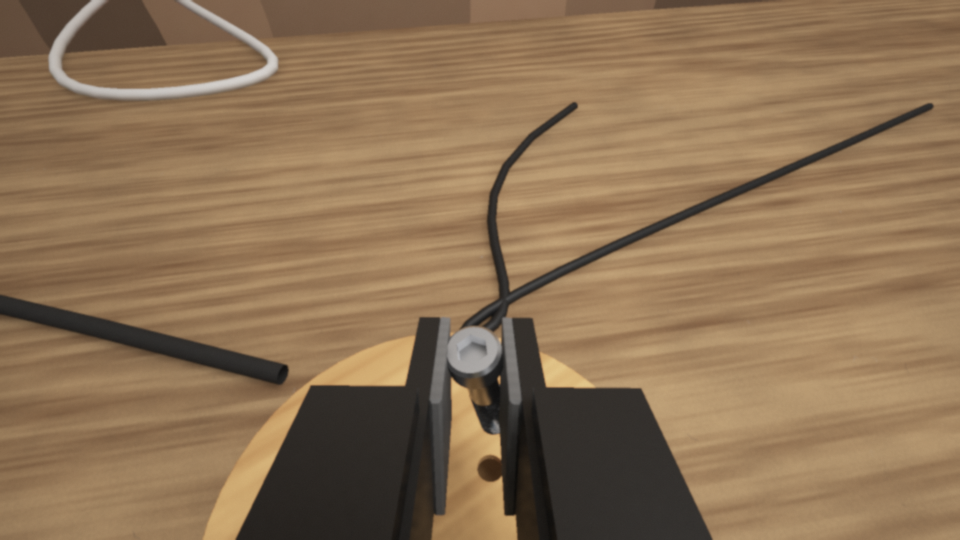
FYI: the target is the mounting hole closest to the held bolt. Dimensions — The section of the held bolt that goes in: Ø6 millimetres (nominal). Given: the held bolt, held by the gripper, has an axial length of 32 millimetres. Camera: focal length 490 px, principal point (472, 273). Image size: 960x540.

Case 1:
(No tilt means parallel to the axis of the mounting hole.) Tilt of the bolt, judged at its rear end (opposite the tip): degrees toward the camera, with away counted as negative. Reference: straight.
4°
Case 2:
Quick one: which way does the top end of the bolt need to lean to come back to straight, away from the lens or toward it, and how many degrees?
Away from the lens, 4°
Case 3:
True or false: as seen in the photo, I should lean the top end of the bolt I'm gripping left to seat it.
False
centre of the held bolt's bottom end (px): (494, 421)
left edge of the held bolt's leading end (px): (480, 420)
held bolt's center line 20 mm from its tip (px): (481, 380)
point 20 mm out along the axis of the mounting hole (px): (492, 436)
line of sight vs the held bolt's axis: 21 deg
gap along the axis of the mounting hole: 28 mm
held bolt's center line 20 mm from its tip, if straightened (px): (497, 374)
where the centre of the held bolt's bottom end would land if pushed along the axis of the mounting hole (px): (490, 468)
